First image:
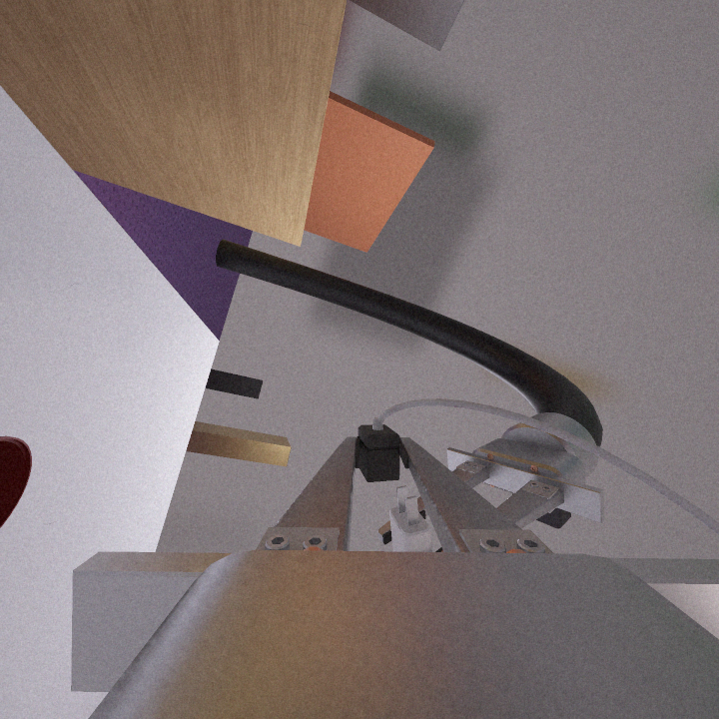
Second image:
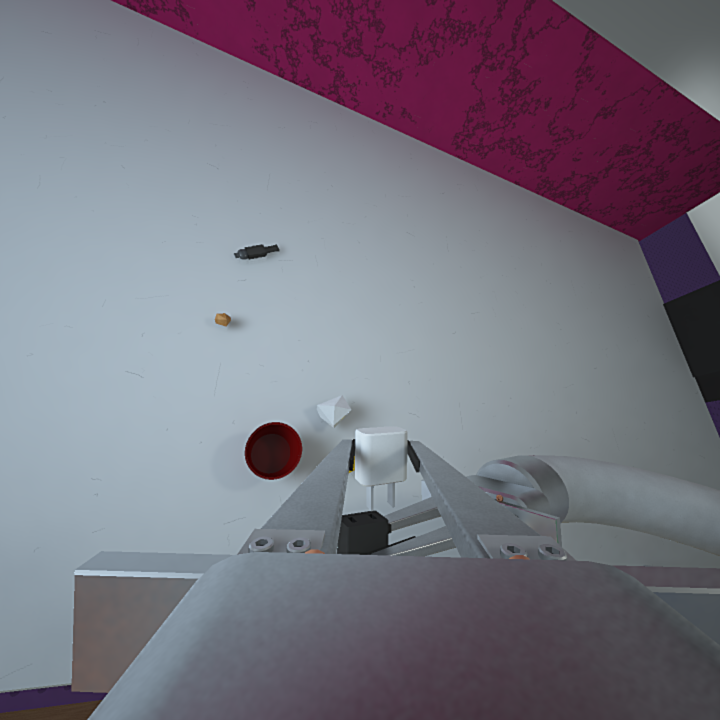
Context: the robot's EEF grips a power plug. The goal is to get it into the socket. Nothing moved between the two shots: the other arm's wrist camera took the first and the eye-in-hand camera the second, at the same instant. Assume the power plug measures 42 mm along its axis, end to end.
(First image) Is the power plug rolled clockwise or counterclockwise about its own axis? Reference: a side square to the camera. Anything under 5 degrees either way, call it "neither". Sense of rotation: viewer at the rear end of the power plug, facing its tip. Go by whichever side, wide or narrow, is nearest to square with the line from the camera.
Clockwise
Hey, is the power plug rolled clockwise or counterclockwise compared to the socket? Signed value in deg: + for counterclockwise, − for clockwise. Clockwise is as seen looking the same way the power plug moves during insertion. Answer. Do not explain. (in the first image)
-2
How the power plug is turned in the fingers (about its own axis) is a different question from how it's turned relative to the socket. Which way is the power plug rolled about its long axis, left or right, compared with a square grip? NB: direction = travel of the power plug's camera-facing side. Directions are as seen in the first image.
Left
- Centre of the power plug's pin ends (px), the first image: (406, 491)
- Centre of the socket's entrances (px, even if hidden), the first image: (377, 472)
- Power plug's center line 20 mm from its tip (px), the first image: (409, 526)
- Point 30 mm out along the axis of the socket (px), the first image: (377, 526)
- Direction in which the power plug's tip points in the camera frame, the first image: [-0.10, -0.99, -0.06]
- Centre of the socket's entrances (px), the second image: (362, 518)
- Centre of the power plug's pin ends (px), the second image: (380, 506)
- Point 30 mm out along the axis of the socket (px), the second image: (362, 464)
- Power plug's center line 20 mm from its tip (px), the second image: (381, 469)
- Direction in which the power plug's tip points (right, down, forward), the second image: [-0.01, 1.00, -0.02]
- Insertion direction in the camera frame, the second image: [-0.01, 0.99, -0.14]
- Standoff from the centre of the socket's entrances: 10.4 mm
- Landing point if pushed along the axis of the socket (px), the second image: (380, 527)
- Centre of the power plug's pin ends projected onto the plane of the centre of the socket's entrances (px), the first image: (406, 472)
